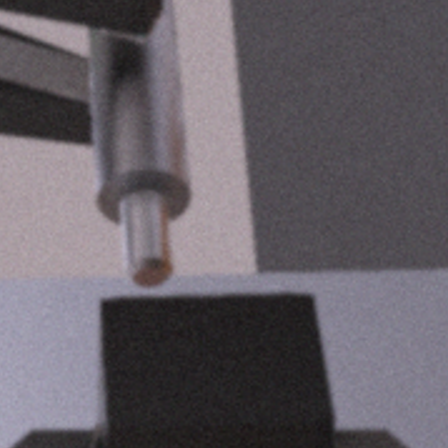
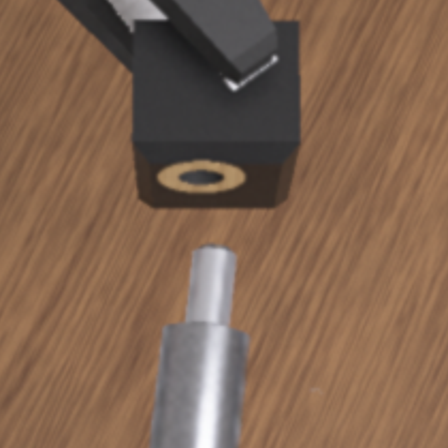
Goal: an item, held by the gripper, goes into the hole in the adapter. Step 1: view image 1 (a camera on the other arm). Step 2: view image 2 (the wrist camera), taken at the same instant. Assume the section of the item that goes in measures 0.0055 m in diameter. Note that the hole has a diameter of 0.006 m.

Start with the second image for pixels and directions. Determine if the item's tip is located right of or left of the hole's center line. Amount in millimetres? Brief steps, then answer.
Tip at (215, 248), hole at (201, 177)
Gap along the axis ≈ 9.6 mm
Pushed straight in, it lands at (215, 175)
Its miss has a component of 14.3 px right
Scale that way ≈ 7.87 px/mm
Offset = 14.3 / 7.87 = 1.8 mm
So: Right, 1.8 mm

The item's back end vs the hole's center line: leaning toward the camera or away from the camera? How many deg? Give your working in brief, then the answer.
If it were straight, the item would be seen about 73° from end-on
It's seen about 73° from end-on
Its back end leans 73 - 73 = 0°
So: 0°

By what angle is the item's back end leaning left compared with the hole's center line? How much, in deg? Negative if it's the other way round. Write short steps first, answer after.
Tip at (215, 248)
20 mm back along its center line: (198, 405)
If it were straight, that would be at (215, 406)
The difference has a component of 17.0 px left
At about 8.19 px/mm, that's 17.0 / 8.19 = 2.1 mm
Its back end leans asin(2.1 / 20) = 6° that way, so its tip points right
So: 6

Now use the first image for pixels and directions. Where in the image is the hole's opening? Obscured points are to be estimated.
(163, 334)

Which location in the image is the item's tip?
(149, 277)

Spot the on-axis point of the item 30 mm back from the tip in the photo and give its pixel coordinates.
(135, 76)

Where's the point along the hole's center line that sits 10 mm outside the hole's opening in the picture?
(157, 264)

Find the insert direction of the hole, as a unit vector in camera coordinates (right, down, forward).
[0.09, 0.76, -0.64]

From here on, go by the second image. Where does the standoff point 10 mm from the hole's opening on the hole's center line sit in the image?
(201, 253)

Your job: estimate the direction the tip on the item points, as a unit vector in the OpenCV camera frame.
[0.11, -0.97, 0.21]

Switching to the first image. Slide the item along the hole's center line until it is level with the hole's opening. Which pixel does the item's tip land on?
(155, 345)

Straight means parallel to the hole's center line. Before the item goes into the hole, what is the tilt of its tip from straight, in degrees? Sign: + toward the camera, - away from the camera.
-6°

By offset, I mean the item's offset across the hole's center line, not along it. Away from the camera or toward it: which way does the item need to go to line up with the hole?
toward
